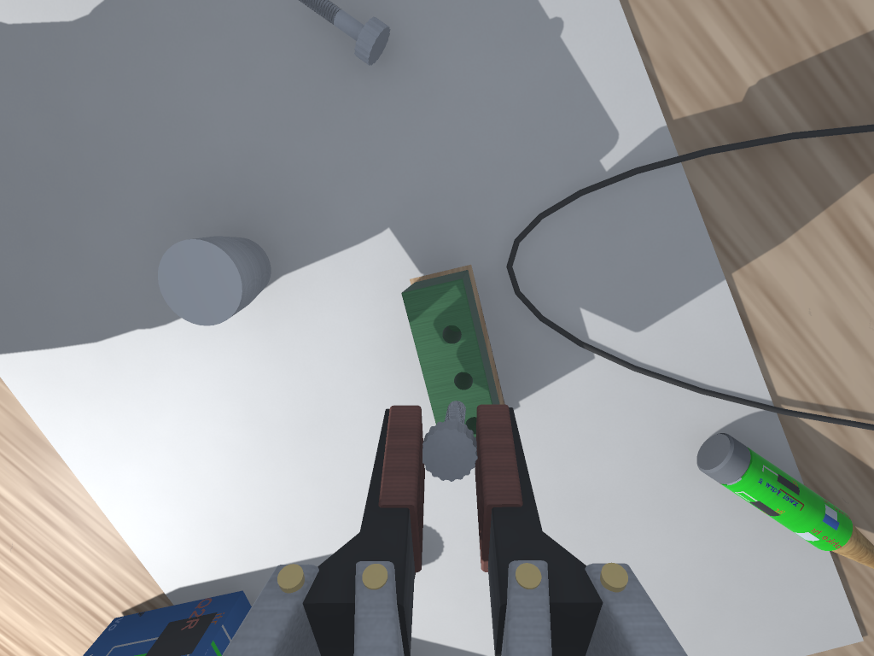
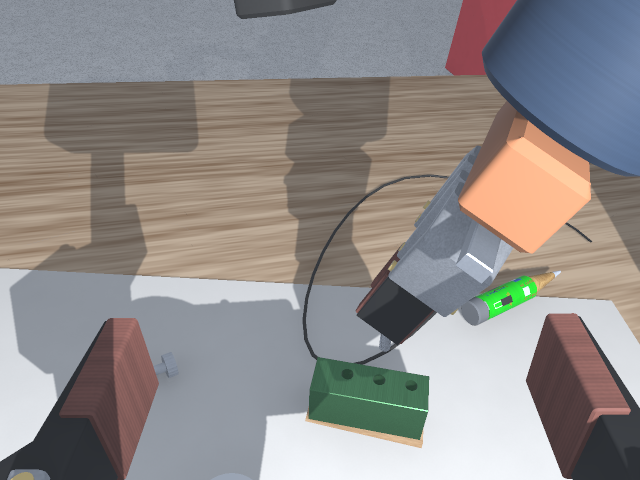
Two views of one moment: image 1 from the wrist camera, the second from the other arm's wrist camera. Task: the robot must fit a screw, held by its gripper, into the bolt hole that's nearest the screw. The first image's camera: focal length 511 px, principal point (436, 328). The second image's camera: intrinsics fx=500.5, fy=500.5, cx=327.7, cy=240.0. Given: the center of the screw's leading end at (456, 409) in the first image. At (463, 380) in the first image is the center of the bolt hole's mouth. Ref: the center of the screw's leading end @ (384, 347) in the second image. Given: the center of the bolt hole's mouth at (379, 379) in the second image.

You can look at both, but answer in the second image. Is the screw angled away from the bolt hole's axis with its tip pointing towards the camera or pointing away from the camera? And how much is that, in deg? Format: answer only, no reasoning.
2.0° towards
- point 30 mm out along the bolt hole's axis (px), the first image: (456, 411)
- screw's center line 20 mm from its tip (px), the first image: (452, 433)
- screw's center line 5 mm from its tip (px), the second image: (385, 341)
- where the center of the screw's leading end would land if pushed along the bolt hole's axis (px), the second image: (379, 379)
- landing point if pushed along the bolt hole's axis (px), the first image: (463, 380)
